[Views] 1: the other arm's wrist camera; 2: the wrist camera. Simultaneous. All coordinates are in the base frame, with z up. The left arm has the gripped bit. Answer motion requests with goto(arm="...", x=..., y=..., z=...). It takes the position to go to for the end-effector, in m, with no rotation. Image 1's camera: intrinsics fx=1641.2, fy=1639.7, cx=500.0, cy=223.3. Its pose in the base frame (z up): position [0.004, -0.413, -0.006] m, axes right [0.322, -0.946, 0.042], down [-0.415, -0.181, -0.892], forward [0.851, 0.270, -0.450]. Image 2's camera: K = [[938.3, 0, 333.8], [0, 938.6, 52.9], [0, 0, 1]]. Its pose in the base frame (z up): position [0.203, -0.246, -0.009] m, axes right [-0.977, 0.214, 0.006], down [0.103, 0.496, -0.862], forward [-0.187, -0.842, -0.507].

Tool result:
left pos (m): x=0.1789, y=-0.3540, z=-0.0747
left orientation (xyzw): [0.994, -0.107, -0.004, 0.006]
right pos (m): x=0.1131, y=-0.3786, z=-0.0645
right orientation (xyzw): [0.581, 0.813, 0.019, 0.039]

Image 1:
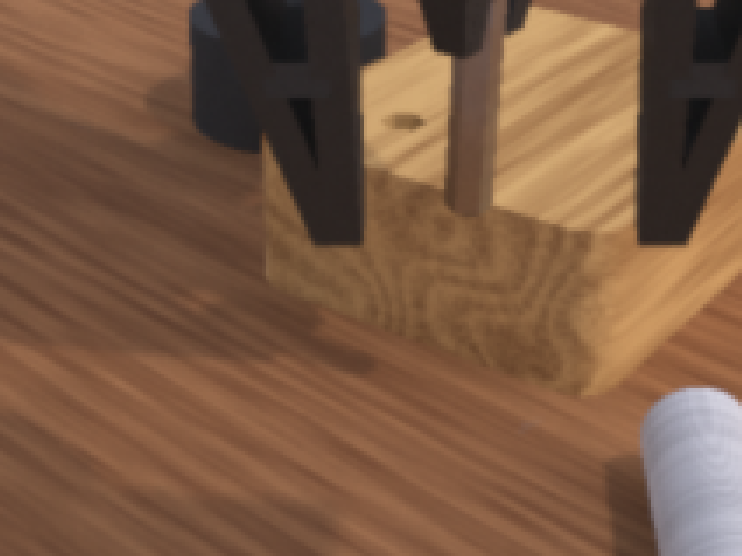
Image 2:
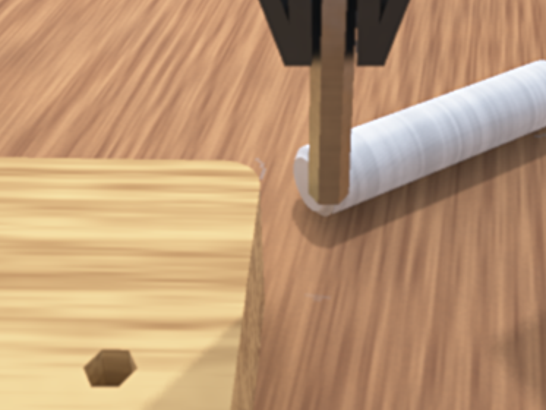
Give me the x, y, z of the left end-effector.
x=0.1789, y=-0.3540, z=-0.0747

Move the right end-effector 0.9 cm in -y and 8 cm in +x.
goto(arm="right", x=0.1931, y=-0.3876, z=-0.0645)
